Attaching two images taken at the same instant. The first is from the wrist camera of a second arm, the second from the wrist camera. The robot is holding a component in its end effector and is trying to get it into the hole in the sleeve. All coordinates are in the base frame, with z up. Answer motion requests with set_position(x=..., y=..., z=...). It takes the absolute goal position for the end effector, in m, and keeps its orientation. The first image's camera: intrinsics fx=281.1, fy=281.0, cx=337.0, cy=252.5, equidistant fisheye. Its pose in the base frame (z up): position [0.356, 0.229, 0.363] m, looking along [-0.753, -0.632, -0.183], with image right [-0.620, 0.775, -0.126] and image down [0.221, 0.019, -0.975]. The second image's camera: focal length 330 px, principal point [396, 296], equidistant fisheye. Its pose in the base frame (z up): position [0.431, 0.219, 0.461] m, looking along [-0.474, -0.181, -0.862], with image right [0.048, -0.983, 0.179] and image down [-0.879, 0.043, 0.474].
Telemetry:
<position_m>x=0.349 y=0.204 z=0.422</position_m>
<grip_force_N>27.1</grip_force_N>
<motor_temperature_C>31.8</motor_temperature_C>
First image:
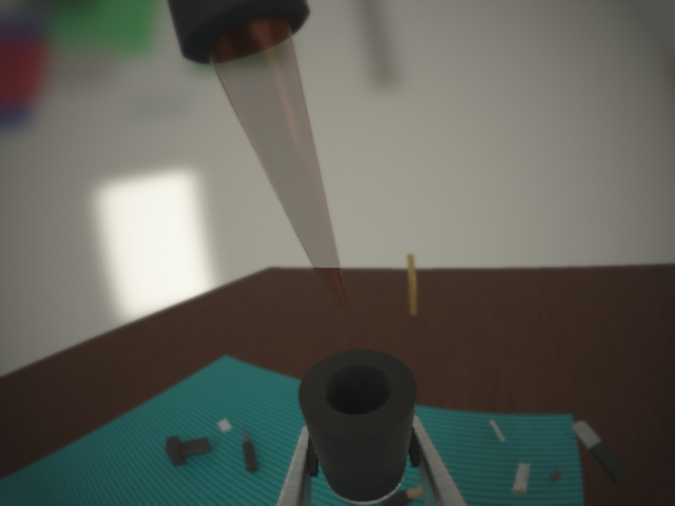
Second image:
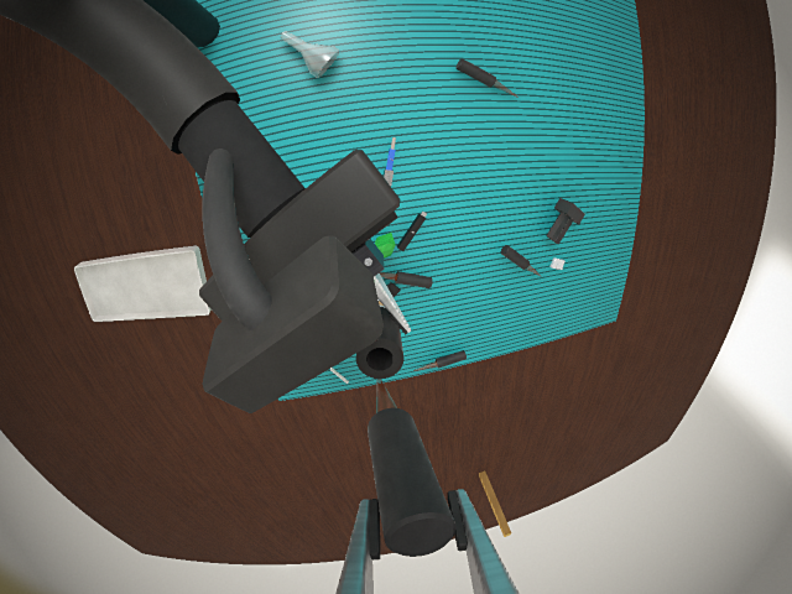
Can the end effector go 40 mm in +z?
set_position(x=0.349, y=0.204, z=0.462)
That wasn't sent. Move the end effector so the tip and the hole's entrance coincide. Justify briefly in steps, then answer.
Now at x=0.349 y=0.204 z=0.422
Move by x=-0.006 y=-0.004 z=-0.023
x: 0.349 - 0.006 = 0.343
y: 0.204 - 0.004 = 0.200
z: 0.422 - 0.023 = 0.399
=> set_position(x=0.343, y=0.200, z=0.399)
